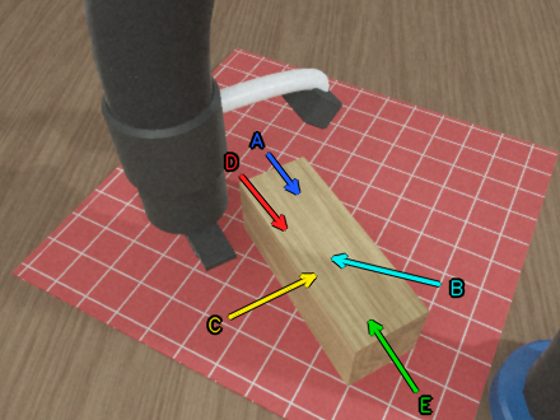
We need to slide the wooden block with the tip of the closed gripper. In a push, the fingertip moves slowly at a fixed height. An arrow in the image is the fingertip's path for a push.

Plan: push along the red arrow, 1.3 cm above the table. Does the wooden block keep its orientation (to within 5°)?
Yes.
